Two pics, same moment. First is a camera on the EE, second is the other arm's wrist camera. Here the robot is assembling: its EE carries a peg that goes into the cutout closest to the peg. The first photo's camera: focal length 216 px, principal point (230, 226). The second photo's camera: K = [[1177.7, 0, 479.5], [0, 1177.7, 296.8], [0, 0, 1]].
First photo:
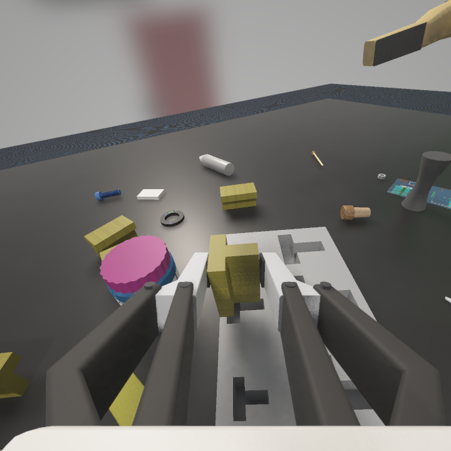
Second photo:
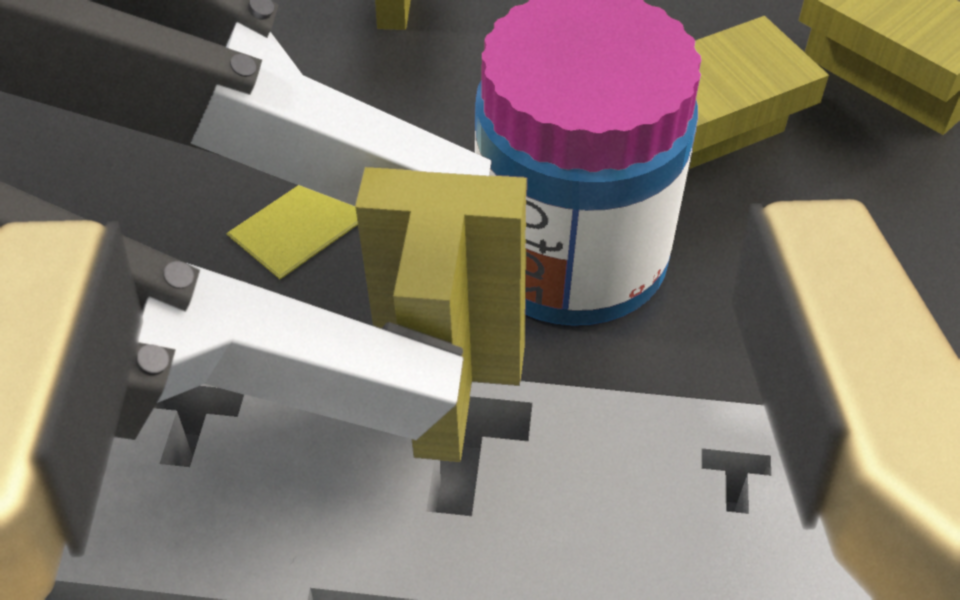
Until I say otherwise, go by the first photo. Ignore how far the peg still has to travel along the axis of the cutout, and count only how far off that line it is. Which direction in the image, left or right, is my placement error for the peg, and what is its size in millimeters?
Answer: Left, 3 mm

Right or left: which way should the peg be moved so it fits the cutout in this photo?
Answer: right

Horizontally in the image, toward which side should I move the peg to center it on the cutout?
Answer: The right.

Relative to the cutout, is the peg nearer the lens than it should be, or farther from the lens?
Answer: Nearer

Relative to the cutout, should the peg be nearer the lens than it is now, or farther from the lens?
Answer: Farther

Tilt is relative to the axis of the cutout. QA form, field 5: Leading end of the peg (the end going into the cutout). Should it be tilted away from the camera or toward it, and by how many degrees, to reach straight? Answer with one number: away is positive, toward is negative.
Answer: -2°

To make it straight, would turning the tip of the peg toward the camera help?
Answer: Yes

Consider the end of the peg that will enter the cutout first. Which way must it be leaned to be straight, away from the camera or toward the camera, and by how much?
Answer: Toward the camera, 2°
